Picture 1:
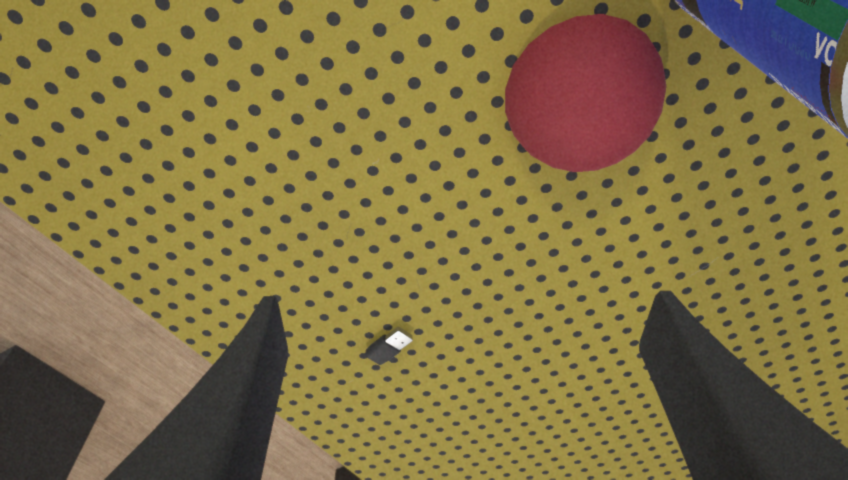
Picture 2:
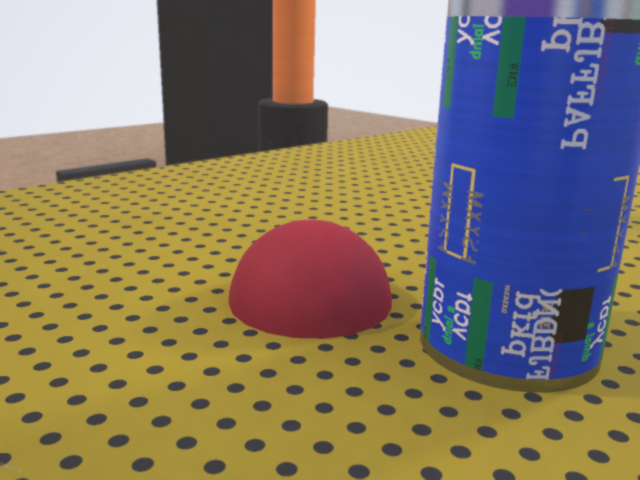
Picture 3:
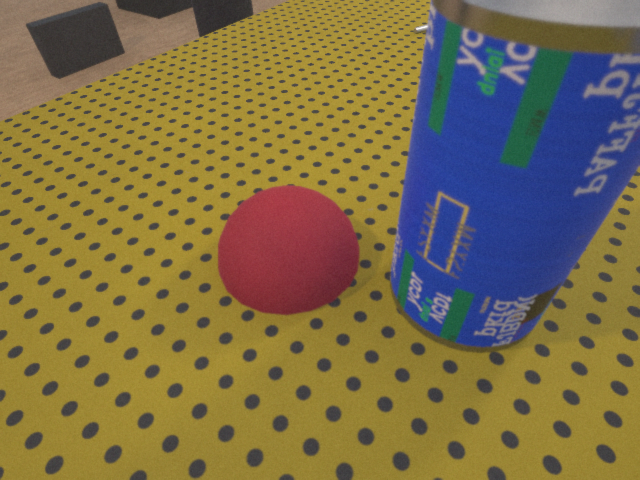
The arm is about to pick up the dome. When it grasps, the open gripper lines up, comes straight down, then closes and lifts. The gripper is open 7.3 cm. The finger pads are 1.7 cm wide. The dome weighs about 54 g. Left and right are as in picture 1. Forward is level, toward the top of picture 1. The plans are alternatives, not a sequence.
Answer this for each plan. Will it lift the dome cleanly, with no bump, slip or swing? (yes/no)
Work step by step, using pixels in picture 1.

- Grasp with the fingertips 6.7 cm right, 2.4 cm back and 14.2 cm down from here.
Open fingertips: (509, 116) and (680, 115)
Their height above the table: 2.2 cm
Way in: clear.
The fingers overlap it by 1.3 cm from their tips.
They meet a corner or a slope.
That's too steep for friction to hold.
Answer: no

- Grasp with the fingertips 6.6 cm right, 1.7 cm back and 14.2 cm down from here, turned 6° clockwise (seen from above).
Open fingertips: (509, 92) and (680, 108)
Their height above the table: 2.2 cm
Way in: clear.
The fingers overlap it by 1.3 cm from their tips.
They meet a corner or a slope.
That's too steep for friction to hold.
Answer: no
